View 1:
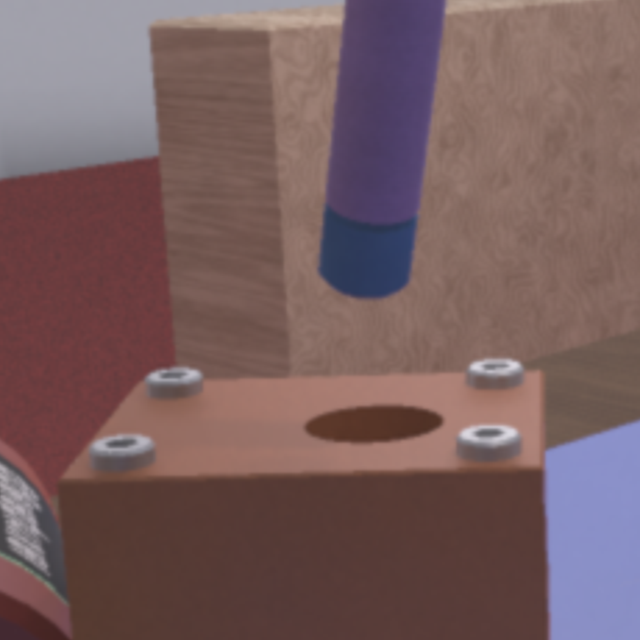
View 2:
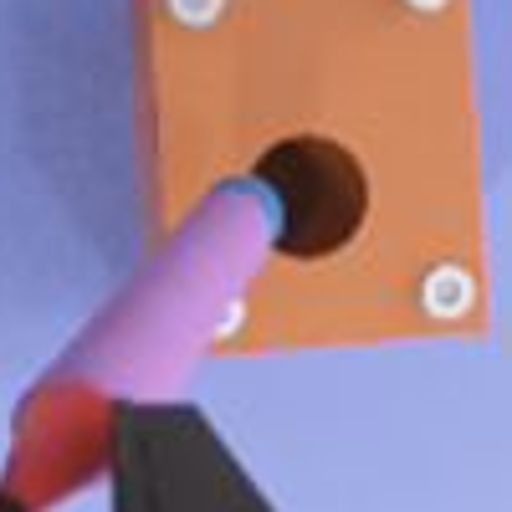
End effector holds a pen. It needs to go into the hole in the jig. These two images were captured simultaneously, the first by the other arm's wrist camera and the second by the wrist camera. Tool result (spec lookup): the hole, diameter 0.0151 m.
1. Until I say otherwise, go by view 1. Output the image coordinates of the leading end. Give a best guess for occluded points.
[363, 281]
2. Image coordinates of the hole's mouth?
[374, 423]
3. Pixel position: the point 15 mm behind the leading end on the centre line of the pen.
[378, 145]
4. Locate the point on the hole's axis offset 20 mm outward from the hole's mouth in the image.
[364, 239]
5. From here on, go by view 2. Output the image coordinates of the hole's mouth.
[306, 197]
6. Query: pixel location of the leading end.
[241, 213]
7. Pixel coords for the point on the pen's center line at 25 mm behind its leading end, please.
[195, 274]
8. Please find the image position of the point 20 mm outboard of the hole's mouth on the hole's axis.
[333, 201]
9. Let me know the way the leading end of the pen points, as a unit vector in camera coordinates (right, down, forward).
[0.28, -0.09, 0.96]
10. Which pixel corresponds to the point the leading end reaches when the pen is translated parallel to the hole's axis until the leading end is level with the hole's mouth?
[225, 208]
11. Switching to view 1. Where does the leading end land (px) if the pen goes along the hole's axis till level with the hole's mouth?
[372, 449]
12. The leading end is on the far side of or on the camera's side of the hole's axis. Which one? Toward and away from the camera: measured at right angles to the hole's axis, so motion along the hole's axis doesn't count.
Camera's side
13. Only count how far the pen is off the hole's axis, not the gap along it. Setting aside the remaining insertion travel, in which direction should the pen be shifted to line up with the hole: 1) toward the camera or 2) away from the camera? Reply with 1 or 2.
2
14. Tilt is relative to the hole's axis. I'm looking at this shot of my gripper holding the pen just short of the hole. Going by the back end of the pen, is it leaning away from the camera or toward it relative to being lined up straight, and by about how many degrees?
Toward the camera, 18°
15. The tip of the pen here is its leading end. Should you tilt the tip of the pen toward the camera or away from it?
toward
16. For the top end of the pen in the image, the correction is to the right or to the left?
left
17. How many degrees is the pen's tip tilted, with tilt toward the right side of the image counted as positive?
-9°
